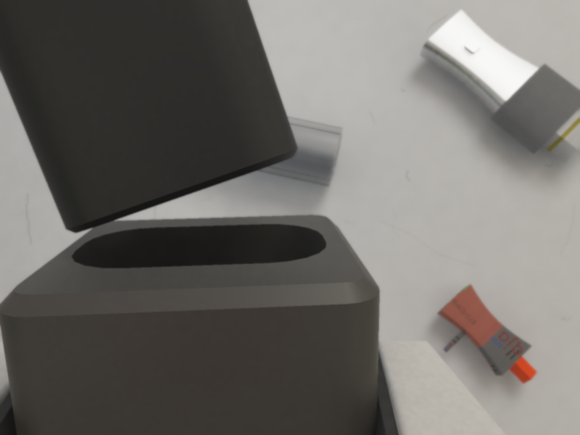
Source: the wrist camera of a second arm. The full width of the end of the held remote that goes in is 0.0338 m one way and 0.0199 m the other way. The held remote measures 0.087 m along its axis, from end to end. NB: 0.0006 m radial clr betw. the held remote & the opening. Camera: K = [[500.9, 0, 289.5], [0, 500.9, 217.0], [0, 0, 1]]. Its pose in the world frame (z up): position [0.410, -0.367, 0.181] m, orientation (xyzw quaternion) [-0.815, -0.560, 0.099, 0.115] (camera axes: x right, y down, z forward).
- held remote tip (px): (188, 192)
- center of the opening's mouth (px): (204, 242)
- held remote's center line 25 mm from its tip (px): (124, 21)
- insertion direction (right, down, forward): [0.02, 0.98, 0.22]
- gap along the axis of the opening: 7.1 mm
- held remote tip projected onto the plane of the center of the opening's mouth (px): (191, 240)
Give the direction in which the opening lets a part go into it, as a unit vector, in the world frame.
[0.81, -0.31, -0.50]
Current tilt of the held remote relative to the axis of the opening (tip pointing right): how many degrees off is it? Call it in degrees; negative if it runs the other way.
16.9
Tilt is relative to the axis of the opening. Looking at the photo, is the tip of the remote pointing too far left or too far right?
It's pointing too far right.
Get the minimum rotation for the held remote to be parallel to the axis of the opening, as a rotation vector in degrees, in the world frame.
[-7, 7, -16]
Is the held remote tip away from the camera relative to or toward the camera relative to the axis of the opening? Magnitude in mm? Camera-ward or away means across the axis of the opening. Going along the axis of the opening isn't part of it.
away, 2.0 mm
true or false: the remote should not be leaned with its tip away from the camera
false
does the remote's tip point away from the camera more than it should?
no
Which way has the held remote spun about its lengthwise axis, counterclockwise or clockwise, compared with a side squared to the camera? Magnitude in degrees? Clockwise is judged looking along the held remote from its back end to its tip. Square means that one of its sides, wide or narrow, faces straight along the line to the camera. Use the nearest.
clockwise, 7.8°
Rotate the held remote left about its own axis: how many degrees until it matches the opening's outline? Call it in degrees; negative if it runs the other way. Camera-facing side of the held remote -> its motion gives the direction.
1.6
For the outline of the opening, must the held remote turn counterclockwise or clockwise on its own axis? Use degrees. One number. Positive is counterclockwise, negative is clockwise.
-1.6
